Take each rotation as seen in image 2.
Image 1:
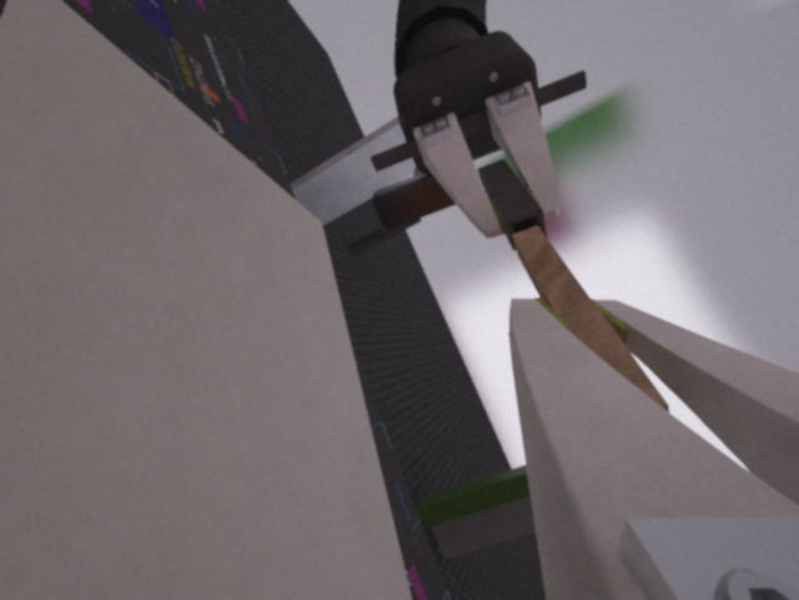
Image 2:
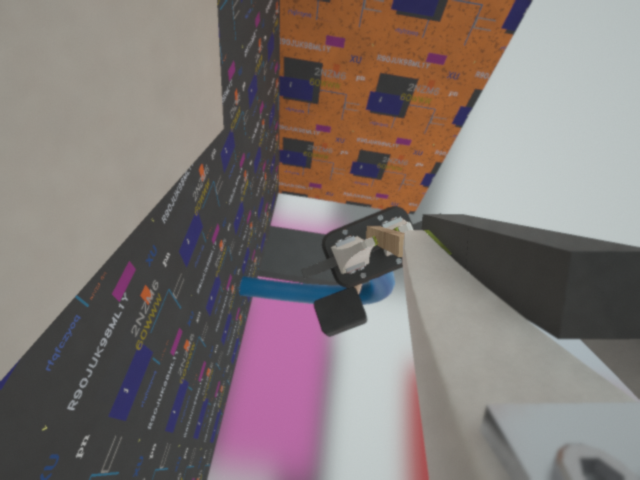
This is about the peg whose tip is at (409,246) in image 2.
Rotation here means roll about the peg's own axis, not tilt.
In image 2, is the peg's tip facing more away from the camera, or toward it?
toward
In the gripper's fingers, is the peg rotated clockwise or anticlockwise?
clockwise
